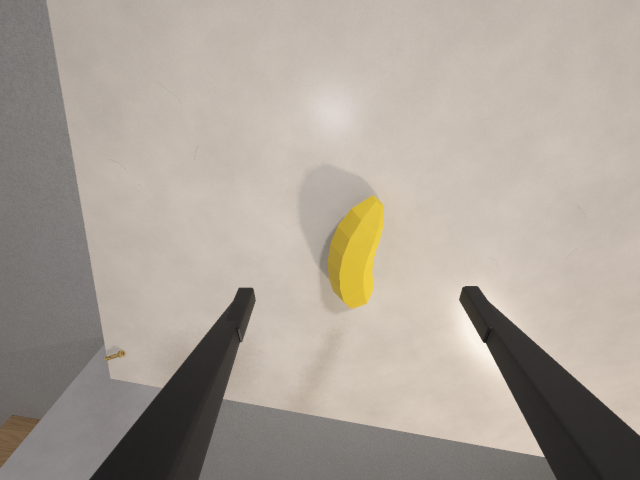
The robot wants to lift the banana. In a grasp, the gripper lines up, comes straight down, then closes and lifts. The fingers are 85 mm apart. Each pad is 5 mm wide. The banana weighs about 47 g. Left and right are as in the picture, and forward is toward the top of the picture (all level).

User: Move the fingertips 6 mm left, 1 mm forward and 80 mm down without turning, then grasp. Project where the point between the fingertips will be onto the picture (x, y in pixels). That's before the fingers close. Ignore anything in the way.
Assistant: [337, 211]

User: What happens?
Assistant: It slips out as the fingers close.
